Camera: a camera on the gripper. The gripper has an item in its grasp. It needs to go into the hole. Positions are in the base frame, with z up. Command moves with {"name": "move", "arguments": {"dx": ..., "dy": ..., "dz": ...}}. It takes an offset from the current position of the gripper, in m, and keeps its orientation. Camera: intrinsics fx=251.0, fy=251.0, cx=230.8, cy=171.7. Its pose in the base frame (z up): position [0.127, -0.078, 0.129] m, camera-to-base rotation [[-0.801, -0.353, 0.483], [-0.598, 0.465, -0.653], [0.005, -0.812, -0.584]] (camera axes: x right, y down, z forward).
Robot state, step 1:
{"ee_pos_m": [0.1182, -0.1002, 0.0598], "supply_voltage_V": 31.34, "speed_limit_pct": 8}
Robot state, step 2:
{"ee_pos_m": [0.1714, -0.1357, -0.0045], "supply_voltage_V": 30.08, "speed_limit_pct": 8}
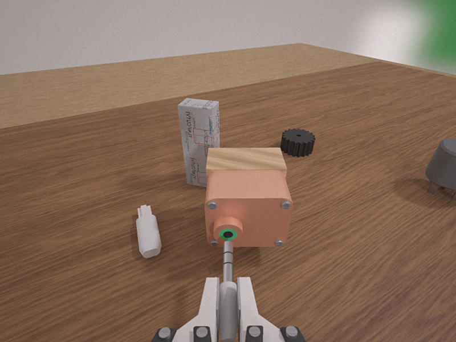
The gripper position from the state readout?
[0.1714, -0.1357, -0.0045]

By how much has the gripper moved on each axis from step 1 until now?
[0.0532, -0.0355, -0.0643]

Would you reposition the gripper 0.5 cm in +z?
{"name": "move", "arguments": {"dx": 0.0000, "dy": 0.0000, "dz": 0.0050}}
